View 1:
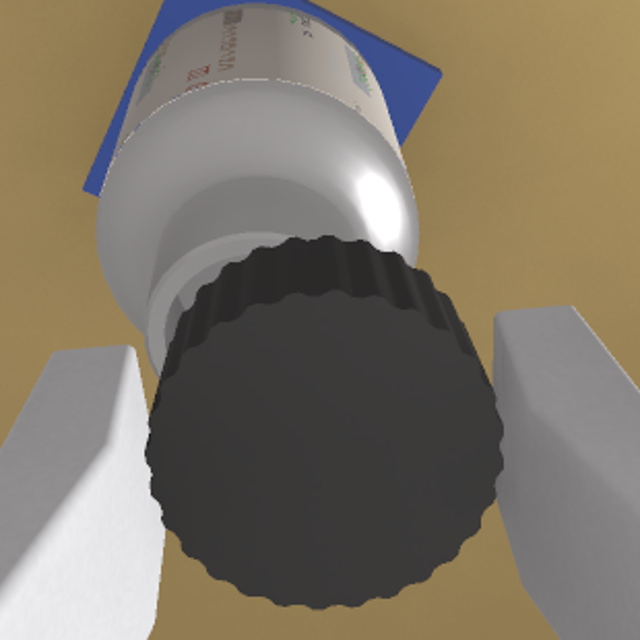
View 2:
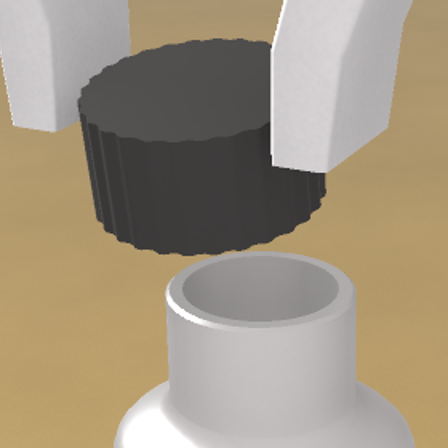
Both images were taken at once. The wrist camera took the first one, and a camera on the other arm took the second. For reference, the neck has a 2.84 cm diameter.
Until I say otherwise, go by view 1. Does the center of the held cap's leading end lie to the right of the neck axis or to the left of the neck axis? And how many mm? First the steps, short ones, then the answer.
Leading end at (320, 383), neck at (259, 338)
Gap along the axis ≈ 14.5 mm
Pushed straight on, it lands at (314, 317)
Its miss has a component of 55.7 px to the right
Scale that way ≈ 8.15 px/mm
Offset = 55.7 / 8.15 = 6.8 mm
Answer: right, 6.8 mm

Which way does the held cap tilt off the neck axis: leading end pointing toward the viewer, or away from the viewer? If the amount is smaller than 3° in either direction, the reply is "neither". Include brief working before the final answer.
If it were straight, the held cap would be seen about 34° from end-on
It's seen about 25° from end-on
Its back end leans 34 - 25 = 9° toward the viewer, so its leading end points away from the viewer
Answer: away

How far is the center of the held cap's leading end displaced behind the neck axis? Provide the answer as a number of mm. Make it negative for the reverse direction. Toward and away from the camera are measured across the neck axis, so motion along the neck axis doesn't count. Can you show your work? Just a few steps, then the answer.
View 1: leading end at (320, 383), neck at (259, 338)
View 2: leading end at (209, 194), neck at (260, 287)
Let g be the gap along the axis, d the offset away from view 1's camera, and s the offset to the right in view 1
s ≈ 6.8 mm
In view 1 it looks 5.1 mm out along the axis: 0.52 g + 0.85 d - 0.04 s = 5.1
In view 2 it looks 13.7 mm out along the axis: 0.91 g + 0.36 d + 0.21 s = 13.7
Solving: g = 14.5 mm, d = -2.5 mm
Answer: -2.5

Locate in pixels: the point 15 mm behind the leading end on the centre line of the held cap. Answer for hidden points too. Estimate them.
(325, 447)

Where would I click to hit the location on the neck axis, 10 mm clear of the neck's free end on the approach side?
(260, 383)

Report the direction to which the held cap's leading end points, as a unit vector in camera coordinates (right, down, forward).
[-0.06, -0.37, 0.93]

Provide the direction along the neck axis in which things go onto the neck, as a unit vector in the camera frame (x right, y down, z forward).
[-0.08, -0.52, 0.85]

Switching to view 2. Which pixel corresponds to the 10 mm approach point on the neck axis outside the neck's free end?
(259, 225)

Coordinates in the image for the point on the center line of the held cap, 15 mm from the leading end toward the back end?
(198, 102)

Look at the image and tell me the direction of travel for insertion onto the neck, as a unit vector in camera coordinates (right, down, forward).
[0.05, 0.94, 0.33]

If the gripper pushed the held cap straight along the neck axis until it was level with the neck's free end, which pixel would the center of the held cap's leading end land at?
(212, 284)
